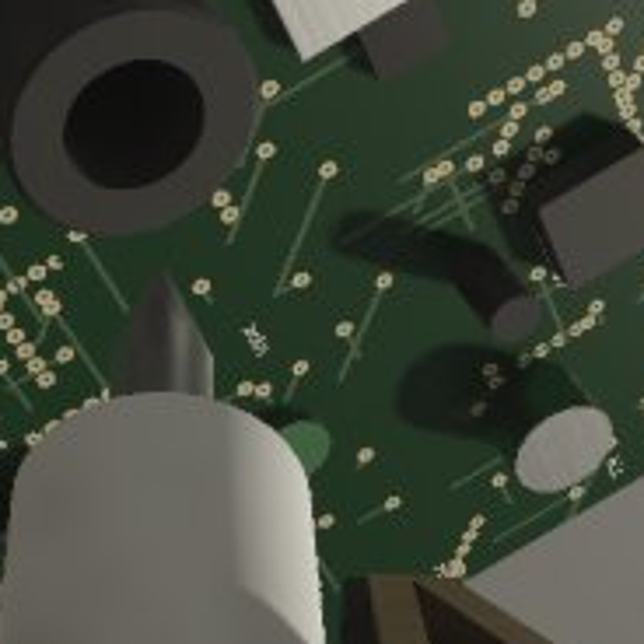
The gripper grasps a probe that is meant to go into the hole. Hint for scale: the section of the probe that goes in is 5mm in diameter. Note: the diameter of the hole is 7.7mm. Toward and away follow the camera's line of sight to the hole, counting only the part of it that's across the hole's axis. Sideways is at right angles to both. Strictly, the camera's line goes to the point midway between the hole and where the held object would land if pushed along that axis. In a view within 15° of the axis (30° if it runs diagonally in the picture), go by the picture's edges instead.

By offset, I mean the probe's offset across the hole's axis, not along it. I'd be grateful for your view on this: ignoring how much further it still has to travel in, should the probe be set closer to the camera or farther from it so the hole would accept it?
closer

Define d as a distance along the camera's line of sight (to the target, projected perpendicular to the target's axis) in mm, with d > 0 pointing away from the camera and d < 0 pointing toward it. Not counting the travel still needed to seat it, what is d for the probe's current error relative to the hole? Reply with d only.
5.8

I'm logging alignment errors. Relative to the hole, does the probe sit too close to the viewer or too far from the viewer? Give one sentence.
It sits too far from the viewer.

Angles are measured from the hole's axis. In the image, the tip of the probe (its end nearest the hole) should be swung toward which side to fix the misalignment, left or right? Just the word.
left

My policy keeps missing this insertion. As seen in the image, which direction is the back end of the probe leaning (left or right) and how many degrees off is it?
Left, 16.5 degrees

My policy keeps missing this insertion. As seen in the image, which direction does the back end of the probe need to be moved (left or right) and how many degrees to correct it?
Right, 16.5 degrees

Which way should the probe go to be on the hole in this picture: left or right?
right

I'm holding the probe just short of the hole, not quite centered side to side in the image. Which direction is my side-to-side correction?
Rightward.

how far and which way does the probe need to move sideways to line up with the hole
2.8 mm right
